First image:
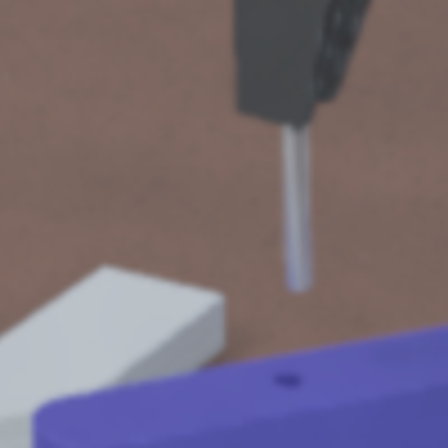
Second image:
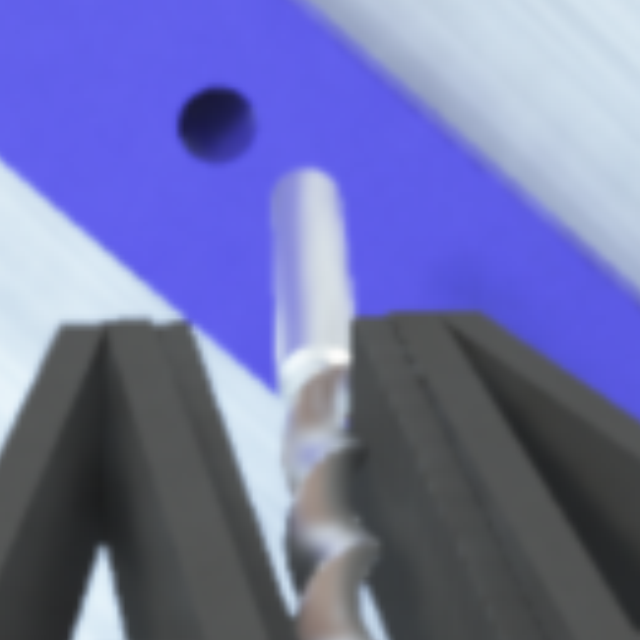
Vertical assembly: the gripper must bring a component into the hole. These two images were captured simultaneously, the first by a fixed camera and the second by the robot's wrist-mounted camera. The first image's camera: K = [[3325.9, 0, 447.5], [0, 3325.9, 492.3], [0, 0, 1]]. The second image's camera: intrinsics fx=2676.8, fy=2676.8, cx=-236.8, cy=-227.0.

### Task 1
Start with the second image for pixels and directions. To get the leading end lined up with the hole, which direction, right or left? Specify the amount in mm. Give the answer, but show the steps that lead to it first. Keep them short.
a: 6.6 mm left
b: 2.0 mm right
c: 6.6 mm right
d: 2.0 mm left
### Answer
Leading end at (305, 200), hole at (217, 125)
Gap along the axis ≈ 12.7 mm
Pushed straight in, it lands at (255, 126)
Its miss has a component of 38.2 px right
Scale that way ≈ 19.11 px/mm
Offset = 38.2 / 19.11 = 2.0 mm
=> d
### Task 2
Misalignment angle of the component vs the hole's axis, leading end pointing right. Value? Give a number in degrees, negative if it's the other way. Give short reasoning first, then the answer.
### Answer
Leading end at (305, 200)
30 mm back along its center line: (325, 446)
If it were straight, that would be at (475, 449)
The difference has a component of 146.9 px left
At about 27.31 px/mm, that's 146.9 / 27.31 = 5.4 mm
Its tail end leans asin(5.4 / 30) = 10° that way, so its leading end points right
=> +10
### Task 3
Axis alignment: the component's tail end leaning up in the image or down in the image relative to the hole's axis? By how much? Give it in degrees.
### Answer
0 deg
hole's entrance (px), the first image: (288, 380)
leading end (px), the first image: (298, 286)
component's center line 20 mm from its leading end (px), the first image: (296, 154)
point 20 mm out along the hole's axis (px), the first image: (295, 239)
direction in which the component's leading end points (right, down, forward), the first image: [-0.01, 0.80, 0.59]
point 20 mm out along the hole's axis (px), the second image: (294, 248)
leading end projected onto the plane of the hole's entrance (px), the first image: (294, 374)
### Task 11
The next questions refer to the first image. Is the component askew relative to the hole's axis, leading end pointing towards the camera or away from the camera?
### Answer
away
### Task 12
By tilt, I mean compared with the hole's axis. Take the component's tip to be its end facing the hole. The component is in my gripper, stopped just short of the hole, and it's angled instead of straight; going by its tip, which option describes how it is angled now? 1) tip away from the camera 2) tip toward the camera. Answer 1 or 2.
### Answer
1
